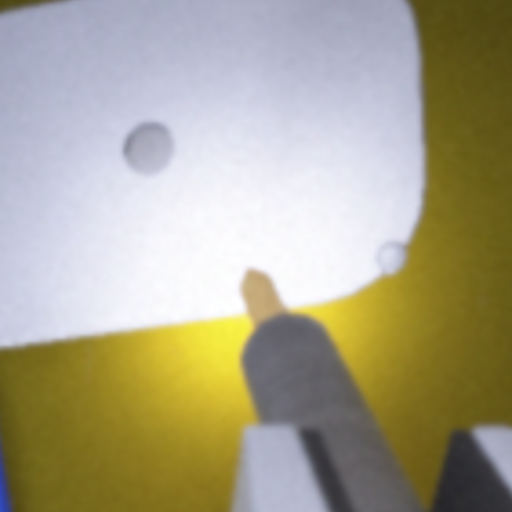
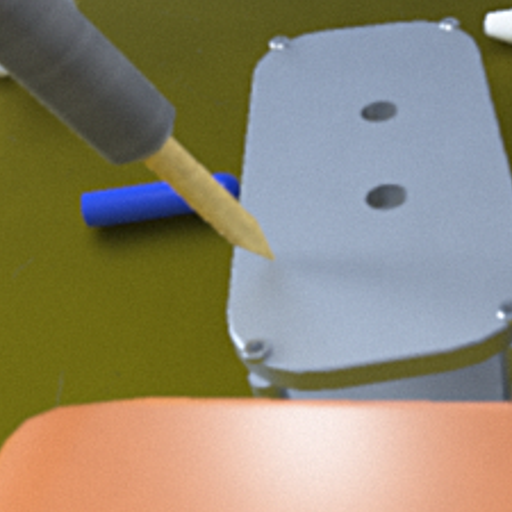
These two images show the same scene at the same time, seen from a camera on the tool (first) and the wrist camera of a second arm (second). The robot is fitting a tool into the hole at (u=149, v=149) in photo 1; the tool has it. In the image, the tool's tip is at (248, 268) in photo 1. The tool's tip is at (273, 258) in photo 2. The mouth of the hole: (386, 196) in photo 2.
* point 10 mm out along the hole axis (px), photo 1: (142, 139)
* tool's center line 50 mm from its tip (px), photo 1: (311, 414)
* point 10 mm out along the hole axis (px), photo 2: (379, 152)
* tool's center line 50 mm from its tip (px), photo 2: (53, 51)
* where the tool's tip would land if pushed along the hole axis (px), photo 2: (273, 260)
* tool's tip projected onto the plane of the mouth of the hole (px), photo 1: (248, 268)
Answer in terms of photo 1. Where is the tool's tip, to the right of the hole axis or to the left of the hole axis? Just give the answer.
right
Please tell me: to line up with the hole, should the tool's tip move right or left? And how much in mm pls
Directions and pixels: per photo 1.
left, 16 mm
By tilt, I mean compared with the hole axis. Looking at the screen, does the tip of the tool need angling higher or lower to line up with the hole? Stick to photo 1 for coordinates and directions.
Lower
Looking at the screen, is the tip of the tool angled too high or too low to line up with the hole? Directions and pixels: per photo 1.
Too high
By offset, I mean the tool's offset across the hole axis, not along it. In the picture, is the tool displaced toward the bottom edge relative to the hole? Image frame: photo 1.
Yes
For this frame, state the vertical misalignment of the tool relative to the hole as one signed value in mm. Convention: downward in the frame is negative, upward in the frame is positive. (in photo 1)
-18 mm
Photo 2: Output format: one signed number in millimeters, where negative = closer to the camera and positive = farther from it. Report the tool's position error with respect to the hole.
-11
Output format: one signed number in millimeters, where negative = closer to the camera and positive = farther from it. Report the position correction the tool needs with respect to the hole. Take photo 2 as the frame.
11
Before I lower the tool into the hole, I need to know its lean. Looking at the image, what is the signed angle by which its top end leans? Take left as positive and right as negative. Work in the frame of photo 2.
23°
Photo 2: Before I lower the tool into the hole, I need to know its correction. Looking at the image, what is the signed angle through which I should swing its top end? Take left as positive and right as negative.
-23°
